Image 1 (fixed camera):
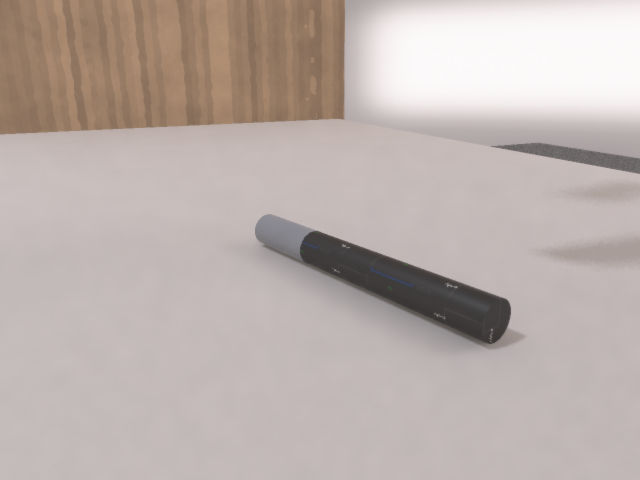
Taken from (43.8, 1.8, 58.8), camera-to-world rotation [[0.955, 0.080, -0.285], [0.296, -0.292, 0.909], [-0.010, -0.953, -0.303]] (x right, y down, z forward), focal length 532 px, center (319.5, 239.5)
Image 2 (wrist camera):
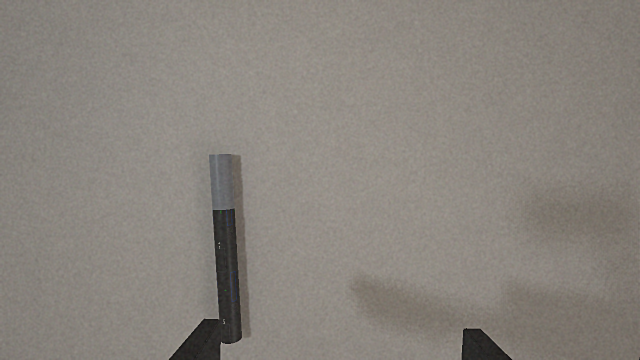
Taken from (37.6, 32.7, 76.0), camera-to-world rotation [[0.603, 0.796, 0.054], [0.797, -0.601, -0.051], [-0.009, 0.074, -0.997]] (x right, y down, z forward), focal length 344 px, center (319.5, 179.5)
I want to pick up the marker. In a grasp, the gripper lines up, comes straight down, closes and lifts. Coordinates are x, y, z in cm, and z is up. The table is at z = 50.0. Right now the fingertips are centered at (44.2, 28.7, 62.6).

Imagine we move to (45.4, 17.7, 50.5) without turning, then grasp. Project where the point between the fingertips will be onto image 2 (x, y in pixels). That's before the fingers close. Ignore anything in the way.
(228, 352)

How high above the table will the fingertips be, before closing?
0.5 cm

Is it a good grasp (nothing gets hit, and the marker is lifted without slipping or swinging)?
No

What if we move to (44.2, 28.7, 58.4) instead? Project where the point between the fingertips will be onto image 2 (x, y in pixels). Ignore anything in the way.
(336, 300)

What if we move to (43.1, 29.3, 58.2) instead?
(334, 275)

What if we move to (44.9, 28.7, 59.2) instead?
(346, 318)

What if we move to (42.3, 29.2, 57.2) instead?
(323, 260)

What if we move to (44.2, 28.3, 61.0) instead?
(333, 329)

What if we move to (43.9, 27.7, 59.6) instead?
(318, 317)

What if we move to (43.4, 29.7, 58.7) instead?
(344, 279)
